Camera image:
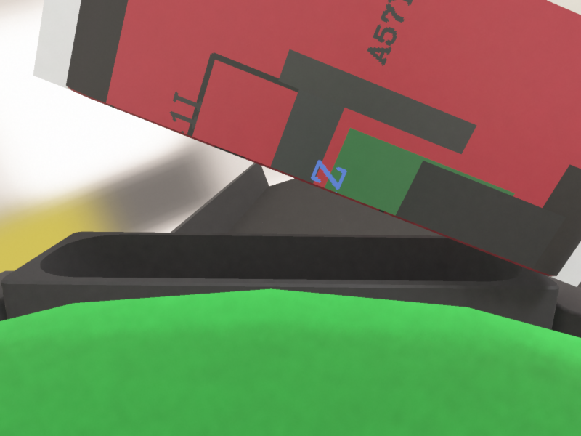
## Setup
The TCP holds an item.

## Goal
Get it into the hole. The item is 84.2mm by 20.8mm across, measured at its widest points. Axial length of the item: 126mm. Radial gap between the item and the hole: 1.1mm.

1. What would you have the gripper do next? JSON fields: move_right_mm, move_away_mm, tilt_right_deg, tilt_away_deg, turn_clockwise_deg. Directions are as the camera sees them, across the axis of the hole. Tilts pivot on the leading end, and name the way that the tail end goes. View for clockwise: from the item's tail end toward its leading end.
{"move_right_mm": -6.1, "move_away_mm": 7.0, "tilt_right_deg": -20, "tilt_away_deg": 6, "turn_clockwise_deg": -4}
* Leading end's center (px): (319, 170)
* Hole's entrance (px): (282, 254)
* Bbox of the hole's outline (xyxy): [40, 234, 517, 281]
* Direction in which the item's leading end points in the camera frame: [-0.35, 0.87, 0.35]
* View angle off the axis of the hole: 70°
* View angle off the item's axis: 77°
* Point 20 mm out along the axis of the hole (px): (284, 148)
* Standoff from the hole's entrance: 17.3 mm
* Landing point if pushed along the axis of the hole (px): (316, 269)
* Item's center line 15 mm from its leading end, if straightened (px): (323, 73)
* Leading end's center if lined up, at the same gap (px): (283, 163)
